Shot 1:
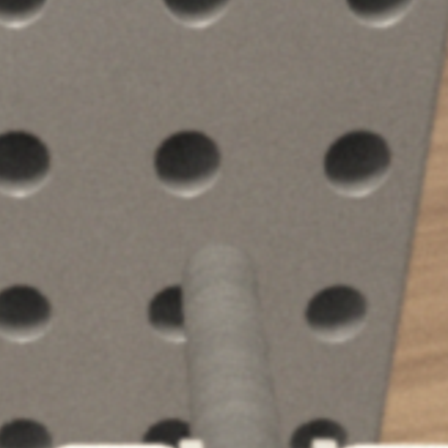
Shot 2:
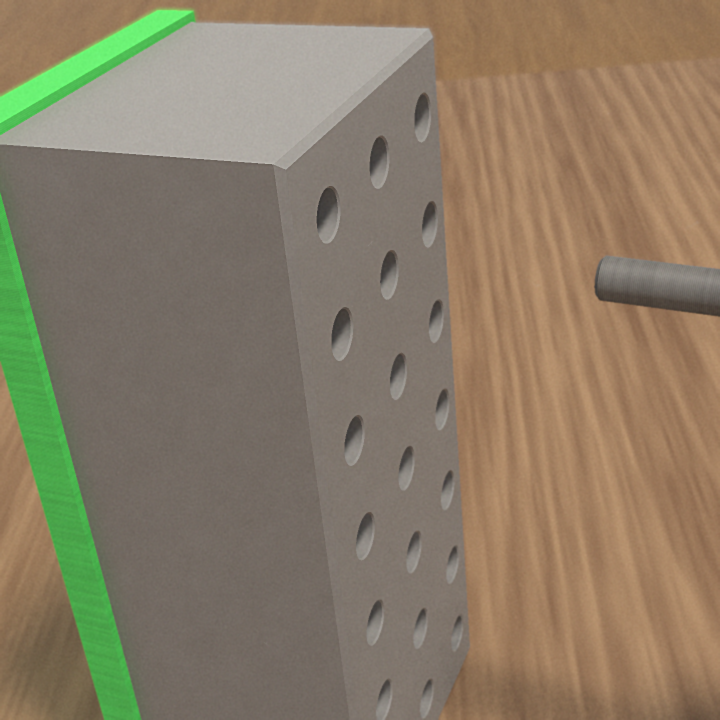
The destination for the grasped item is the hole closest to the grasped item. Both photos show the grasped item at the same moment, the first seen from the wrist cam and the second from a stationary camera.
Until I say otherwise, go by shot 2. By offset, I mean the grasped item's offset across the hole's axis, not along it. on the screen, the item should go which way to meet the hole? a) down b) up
a
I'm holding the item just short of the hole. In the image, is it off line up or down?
up
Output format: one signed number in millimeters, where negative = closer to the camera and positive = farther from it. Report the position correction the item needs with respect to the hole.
1.6
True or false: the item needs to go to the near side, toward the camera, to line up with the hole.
False
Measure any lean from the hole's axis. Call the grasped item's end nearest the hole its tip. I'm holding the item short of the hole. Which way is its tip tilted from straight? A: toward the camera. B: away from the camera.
B
